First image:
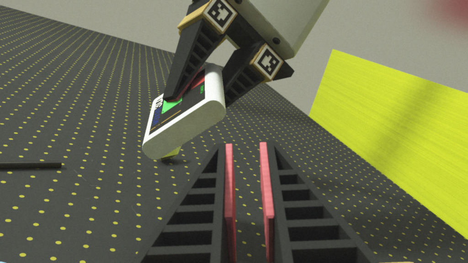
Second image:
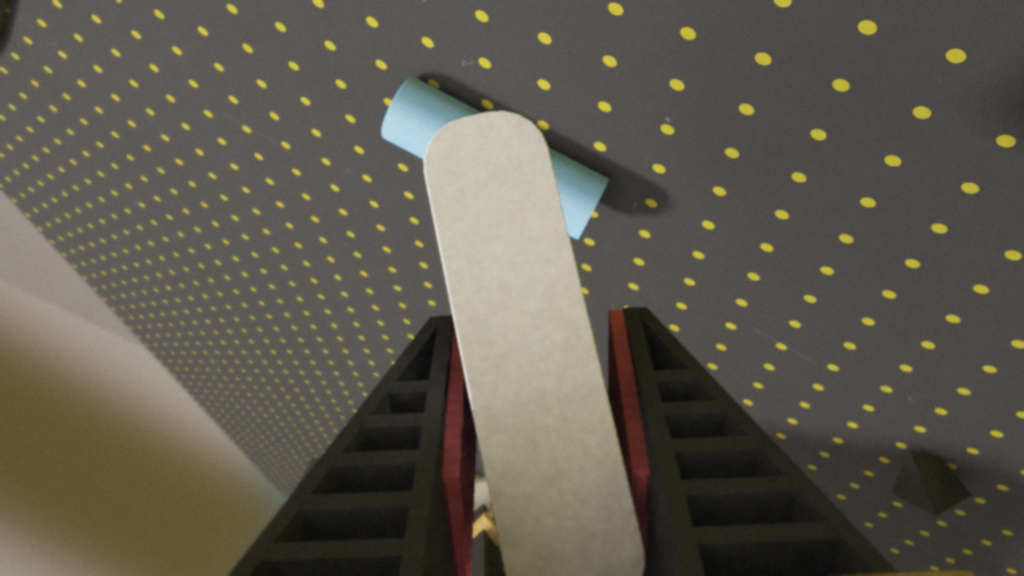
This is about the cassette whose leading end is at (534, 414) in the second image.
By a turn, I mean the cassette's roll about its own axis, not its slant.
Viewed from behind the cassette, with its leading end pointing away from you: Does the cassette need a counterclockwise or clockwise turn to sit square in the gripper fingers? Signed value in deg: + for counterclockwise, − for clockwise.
-9.8

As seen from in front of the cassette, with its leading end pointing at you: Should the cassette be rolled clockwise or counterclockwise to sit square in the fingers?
counterclockwise

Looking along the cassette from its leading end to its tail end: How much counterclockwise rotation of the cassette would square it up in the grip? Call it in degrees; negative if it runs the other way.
9.8

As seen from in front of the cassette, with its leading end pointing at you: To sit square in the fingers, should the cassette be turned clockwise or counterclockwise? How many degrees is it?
counterclockwise, 9.8°

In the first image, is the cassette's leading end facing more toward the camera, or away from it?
toward
